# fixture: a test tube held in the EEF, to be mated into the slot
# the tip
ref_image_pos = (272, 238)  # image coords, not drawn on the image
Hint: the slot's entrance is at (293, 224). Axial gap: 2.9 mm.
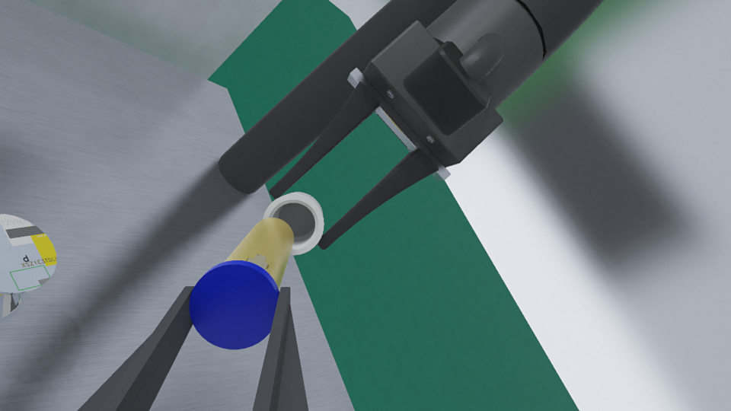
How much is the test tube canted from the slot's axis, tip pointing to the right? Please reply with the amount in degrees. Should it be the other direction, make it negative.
1
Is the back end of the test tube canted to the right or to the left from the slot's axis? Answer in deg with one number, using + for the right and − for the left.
-1
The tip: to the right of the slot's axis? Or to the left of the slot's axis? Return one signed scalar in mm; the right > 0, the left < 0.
-11.2
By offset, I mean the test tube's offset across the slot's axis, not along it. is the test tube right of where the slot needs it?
no
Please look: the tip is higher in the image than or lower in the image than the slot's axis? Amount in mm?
Lower, 7.2 mm
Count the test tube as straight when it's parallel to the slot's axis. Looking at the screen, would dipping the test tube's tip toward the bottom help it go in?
Yes
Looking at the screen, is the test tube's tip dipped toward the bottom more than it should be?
No
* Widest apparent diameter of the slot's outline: 44 px
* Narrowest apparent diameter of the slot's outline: 44 px
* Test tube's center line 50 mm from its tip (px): (260, 259)
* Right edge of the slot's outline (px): (315, 224)
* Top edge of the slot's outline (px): (293, 202)
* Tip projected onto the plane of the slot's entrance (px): (273, 237)
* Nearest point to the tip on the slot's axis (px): (292, 225)
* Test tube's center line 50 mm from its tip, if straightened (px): (261, 251)
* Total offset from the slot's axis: 13.3 mm
